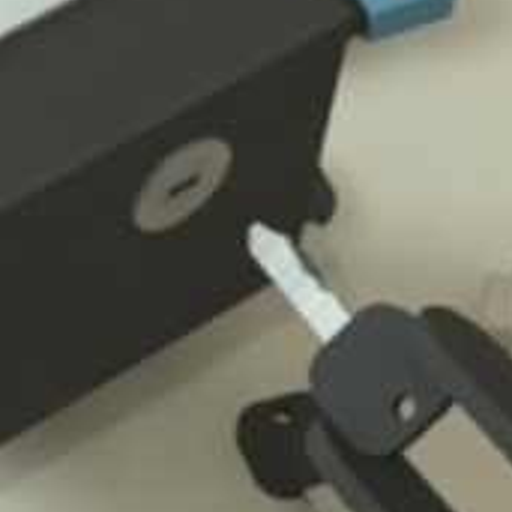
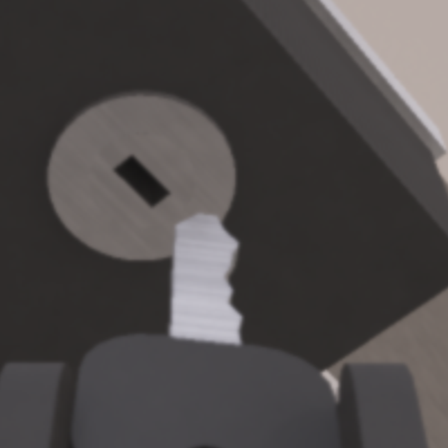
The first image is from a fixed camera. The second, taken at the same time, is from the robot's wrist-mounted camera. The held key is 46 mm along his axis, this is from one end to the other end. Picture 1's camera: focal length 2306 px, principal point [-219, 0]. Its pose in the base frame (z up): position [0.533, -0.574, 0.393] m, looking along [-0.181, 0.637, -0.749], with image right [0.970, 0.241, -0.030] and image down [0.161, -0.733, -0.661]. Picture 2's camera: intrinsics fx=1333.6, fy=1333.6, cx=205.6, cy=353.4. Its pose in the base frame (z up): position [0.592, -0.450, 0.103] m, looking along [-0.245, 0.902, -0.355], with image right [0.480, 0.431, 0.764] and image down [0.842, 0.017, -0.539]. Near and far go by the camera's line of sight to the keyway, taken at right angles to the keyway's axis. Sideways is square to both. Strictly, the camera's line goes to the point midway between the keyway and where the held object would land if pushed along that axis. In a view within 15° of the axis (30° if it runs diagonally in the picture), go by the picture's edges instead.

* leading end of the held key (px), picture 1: [256, 228]
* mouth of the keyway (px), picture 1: [183, 186]
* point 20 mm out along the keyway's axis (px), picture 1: [254, 261]
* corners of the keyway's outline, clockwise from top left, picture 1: [169, 189], [198, 172], [197, 182], [167, 199]
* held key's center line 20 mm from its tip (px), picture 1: [326, 311]
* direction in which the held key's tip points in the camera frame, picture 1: [-0.47, -0.65, 0.59]
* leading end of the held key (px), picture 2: [205, 225]
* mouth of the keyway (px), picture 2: [142, 181]
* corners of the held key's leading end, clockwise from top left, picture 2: [198, 213], [216, 216], [213, 237], [195, 235]
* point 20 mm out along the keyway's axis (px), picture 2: [144, 275]
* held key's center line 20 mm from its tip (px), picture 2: [205, 329]
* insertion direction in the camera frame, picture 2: [-0.05, -0.60, 0.80]
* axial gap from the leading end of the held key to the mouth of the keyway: 18.6 mm
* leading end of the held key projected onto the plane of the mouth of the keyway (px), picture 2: [197, 141]
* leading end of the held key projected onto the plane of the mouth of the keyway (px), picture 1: [189, 157]
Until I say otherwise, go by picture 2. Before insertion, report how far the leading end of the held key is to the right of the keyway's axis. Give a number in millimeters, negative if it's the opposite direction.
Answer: 6.7
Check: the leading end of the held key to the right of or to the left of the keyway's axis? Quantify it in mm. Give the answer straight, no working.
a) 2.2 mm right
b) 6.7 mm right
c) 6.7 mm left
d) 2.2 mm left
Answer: b
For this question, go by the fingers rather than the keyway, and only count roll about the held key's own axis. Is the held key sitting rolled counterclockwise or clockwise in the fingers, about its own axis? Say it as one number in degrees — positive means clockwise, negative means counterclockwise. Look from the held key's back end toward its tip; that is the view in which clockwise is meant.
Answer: 8
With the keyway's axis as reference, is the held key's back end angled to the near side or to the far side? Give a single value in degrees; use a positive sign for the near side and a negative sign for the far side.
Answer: 3
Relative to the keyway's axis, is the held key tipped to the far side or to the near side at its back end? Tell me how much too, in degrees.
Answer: near side, 3°
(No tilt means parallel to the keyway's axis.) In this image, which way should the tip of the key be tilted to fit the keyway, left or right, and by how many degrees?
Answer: Left, 3 degrees
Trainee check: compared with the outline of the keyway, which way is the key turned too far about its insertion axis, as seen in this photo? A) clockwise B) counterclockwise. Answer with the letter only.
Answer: B
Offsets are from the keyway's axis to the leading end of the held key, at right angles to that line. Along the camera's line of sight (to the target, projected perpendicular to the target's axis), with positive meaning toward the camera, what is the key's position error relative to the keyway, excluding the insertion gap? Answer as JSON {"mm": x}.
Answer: {"mm": 4.8}
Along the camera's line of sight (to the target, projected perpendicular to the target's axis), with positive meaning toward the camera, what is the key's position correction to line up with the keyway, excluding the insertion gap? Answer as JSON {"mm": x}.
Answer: {"mm": -4.8}
